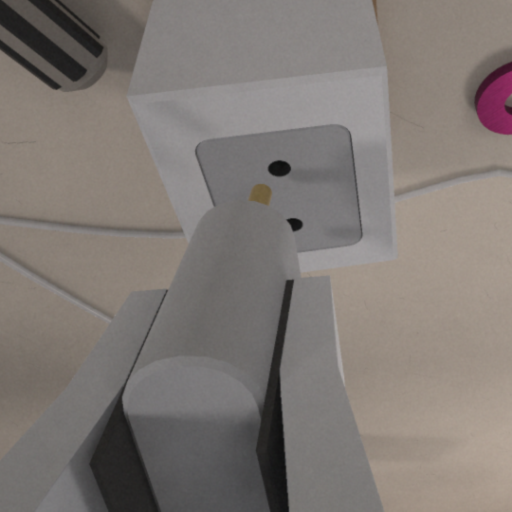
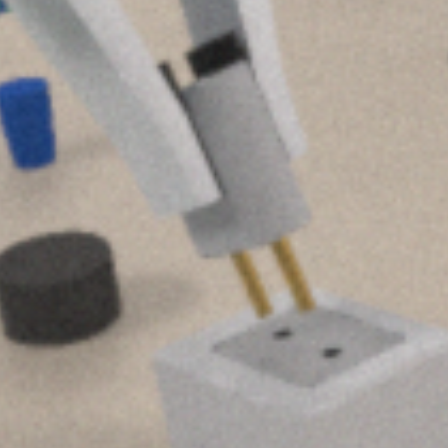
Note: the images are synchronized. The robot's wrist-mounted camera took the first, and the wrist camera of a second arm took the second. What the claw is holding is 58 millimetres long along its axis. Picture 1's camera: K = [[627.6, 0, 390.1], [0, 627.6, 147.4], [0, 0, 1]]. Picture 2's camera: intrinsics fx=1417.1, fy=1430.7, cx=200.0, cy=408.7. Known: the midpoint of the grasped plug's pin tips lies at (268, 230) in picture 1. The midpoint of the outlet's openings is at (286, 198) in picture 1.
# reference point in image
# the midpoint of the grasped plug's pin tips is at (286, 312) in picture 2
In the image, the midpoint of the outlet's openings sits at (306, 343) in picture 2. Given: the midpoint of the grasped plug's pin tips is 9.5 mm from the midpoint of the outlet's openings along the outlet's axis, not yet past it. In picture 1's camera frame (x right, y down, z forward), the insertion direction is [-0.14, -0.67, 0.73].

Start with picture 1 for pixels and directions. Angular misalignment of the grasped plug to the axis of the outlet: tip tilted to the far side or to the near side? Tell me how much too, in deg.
17 degrees to the far side
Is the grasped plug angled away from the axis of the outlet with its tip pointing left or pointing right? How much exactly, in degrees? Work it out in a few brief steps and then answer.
Tip at (268, 230)
50 mm back along its center line: (221, 419)
If it were straight, that would be at (267, 473)
The difference has a component of 42.5 px left
At about 6.82 px/mm, that's 42.5 / 6.82 = 6.2 mm
Its tail end leans asin(6.2 / 50) = 7° that way, so its tip points right
Answer: 7 degrees right
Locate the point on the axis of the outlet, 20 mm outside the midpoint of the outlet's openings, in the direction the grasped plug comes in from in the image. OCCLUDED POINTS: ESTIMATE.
(287, 269)
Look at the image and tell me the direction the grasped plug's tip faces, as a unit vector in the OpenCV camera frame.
[-0.04, -0.43, 0.90]
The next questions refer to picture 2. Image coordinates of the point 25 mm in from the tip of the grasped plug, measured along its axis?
(245, 216)
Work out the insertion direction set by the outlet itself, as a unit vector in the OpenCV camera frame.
[0.18, 0.88, 0.44]
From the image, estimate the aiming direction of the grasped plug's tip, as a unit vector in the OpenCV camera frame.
[0.41, 0.89, 0.21]
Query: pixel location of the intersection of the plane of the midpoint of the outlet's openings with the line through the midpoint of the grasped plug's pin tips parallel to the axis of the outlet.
(292, 348)
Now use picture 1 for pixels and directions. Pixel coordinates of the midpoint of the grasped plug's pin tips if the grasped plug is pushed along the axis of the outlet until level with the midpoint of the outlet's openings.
(269, 197)
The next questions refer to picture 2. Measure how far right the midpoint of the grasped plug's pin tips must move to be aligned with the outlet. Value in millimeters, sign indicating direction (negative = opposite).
3.5
